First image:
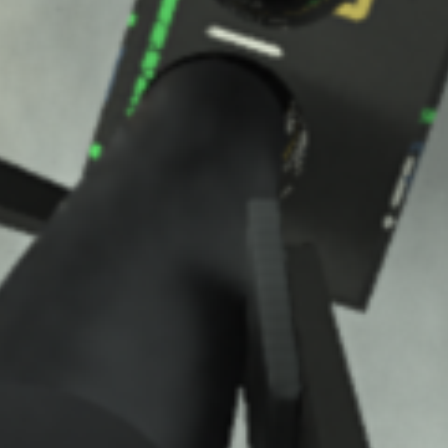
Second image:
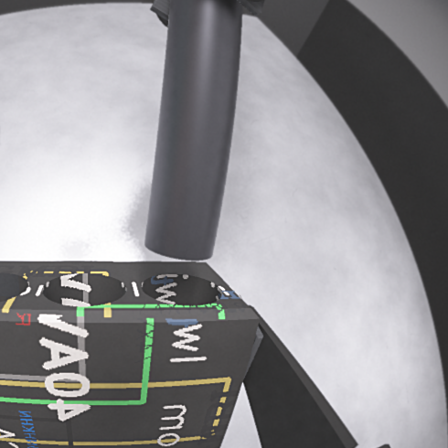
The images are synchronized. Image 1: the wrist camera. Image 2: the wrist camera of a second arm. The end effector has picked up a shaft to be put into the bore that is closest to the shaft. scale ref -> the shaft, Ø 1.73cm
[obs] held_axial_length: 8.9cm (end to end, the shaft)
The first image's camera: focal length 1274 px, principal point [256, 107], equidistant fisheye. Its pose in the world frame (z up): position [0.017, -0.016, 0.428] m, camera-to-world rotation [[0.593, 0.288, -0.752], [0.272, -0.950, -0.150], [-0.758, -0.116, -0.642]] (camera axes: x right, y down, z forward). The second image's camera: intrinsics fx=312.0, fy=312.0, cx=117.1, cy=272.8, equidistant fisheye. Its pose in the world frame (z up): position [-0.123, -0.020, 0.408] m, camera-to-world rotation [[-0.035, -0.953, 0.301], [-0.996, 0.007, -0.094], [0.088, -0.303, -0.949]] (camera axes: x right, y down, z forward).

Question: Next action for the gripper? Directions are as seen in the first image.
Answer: Tilt the shaft's tail end 4° right and 3° up in the image, pivoting on its leading end. Move the shaft 2.5 mm down in the image. Then push it straight in.

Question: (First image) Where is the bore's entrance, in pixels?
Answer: [216, 138]

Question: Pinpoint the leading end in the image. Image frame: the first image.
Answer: [210, 135]

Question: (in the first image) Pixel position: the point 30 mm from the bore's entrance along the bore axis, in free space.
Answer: [210, 193]

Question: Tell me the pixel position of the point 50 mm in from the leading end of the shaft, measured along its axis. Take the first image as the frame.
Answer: [145, 281]

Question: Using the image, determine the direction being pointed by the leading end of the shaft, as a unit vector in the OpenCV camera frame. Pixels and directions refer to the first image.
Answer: [0.06, -0.20, 0.98]

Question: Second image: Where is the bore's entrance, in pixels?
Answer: [181, 288]

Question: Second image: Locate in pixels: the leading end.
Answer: [178, 248]

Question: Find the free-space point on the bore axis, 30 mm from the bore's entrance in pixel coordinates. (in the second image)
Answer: [191, 172]

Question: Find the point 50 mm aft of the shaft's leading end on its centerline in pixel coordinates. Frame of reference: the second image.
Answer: [203, 47]

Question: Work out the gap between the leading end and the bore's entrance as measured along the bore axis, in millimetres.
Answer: 11.2 mm

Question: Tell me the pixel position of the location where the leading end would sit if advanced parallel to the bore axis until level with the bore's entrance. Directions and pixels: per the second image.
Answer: [174, 289]

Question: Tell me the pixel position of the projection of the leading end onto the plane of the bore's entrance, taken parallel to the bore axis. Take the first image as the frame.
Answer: [212, 118]

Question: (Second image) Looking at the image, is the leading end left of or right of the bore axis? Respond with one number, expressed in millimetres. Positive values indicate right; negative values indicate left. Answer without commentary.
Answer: -1.8

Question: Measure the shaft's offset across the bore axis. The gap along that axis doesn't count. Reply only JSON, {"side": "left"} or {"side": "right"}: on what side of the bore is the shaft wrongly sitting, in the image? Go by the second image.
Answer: {"side": "left"}

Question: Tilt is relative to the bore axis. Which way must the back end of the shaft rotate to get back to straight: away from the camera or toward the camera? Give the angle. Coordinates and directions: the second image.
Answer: Away from the camera, 2°

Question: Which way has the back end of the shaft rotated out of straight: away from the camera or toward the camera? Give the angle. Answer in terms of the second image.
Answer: Toward the camera, 2°
